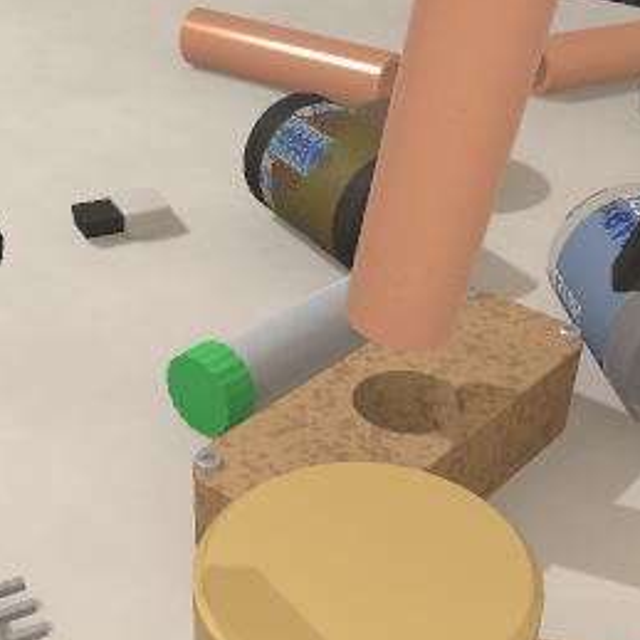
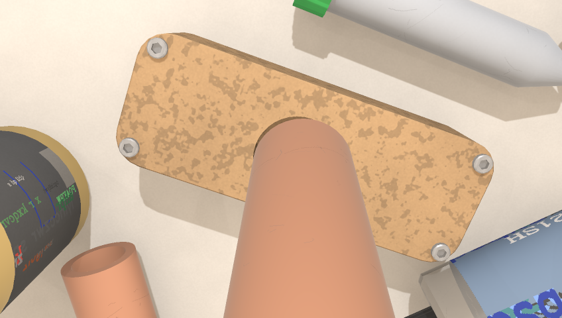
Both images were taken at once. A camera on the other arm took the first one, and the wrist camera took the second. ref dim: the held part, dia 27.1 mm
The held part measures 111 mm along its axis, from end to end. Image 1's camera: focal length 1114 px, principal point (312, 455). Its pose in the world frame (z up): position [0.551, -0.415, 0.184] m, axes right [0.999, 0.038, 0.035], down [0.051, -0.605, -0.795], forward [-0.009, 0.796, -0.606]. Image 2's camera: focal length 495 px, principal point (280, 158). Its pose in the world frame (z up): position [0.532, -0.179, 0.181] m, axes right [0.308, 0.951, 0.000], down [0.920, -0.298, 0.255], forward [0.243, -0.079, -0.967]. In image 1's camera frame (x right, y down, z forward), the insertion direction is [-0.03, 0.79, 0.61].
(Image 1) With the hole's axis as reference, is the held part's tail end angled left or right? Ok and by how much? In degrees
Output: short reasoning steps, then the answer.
Tip at (399, 316)
50 mm back along its center line: (453, 119)
If it were straight, that would be at (419, 108)
The difference has a component of 34.6 px right
At about 4.82 px/mm, that's 34.6 / 4.82 = 7.2 mm
Its tail end leans asin(7.2 / 50) = 8° that way, so its tip points left
Final answer: 8° right
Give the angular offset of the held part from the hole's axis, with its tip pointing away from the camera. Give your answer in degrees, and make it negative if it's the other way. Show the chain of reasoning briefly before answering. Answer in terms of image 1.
If it were straight, the held part would be seen about 60° from end-on
It's seen about 57° from end-on
Its tail end leans 60 - 57 = 3° closer to the camera, so its tip points farther from the camera
Final answer: 3
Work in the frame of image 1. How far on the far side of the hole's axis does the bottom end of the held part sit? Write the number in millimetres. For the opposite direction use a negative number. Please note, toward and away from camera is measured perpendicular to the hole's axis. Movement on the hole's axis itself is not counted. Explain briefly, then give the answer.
Image 1: tip at (399, 316), hole at (407, 401)
Image 2: tip at (302, 165), hole at (296, 159)
Let g be the gap along the axis, d the offset away from image 1's camera, and s the offset to the right in image 1
s ≈ -3.9 mm
In image 1 it looks 19.6 mm out along the axis: 0.83 g + 0.56 d = 19.6
In image 2 it looks 1.4 mm across the axis (right is positive): 0.99 d + 0.11 s = 1.4
Solving: g = 22.4 mm, d = 1.8 mm
Final answer: 1.8
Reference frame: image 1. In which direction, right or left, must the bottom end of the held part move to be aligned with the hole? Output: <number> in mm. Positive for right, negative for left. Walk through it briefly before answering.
Tip at (399, 316), hole at (407, 401)
Gap along the axis ≈ 22.5 mm
Pushed straight in, it lands at (392, 395)
Its miss has a component of 15.8 px left
Scale that way ≈ 4.04 px/mm
Offset = 15.8 / 4.04 = 3.9 mm
Final answer: 3.9
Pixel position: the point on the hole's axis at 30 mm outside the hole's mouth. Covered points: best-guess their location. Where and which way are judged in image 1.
(419, 293)
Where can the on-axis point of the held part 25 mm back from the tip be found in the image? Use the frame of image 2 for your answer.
(304, 211)
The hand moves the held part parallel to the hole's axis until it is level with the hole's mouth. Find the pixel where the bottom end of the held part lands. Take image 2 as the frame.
(299, 146)
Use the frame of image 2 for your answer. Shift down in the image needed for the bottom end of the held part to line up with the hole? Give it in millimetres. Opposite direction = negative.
4.2
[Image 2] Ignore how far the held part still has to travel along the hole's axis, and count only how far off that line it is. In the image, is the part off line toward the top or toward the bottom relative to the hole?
Toward the top
